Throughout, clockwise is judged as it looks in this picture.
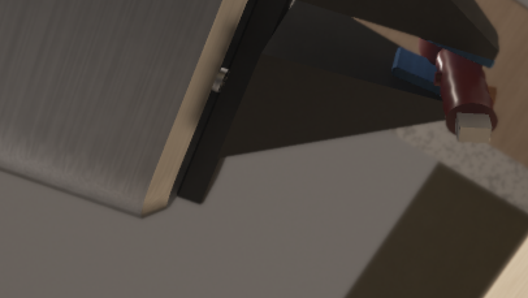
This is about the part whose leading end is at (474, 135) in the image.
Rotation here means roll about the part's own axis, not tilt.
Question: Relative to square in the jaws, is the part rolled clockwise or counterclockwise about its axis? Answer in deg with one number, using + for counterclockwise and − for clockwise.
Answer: 18
